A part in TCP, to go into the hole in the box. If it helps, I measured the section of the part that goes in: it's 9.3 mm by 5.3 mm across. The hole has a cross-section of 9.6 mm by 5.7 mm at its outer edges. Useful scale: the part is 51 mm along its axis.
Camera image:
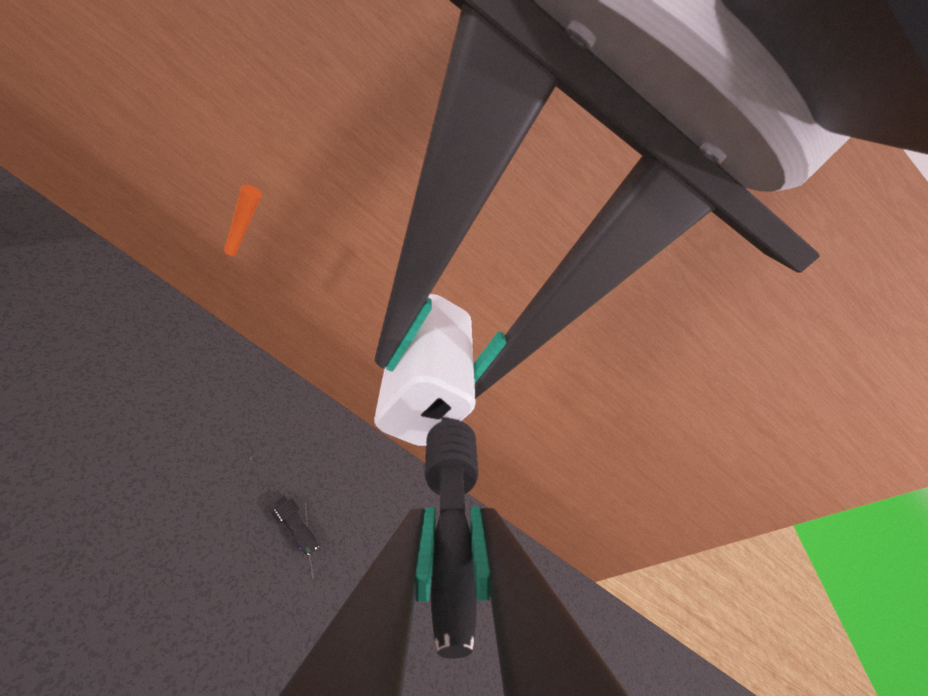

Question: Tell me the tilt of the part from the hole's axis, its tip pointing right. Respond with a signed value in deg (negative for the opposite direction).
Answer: -1
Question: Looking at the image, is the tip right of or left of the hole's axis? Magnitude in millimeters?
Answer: Right, 3.9 mm
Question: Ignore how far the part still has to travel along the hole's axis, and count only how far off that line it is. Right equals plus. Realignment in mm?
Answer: -3.9 mm
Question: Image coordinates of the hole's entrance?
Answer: (437, 410)
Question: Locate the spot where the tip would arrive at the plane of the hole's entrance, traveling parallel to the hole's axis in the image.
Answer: (450, 423)
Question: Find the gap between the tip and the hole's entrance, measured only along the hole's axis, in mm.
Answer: 1.2 mm
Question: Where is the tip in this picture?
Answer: (450, 426)
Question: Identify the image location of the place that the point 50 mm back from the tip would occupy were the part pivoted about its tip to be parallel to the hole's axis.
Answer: (447, 646)
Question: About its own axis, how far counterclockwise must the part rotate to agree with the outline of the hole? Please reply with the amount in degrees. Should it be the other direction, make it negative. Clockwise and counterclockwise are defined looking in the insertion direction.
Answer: -35
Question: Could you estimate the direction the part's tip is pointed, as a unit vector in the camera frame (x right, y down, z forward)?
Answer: [-0.04, -0.65, 0.76]
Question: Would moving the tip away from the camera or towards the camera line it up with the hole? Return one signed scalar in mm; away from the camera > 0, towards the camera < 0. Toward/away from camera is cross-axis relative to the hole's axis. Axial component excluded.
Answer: -5.6
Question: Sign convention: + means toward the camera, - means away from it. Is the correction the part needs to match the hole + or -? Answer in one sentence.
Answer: The correction is +.
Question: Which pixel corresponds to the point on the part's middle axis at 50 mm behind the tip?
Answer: (454, 645)
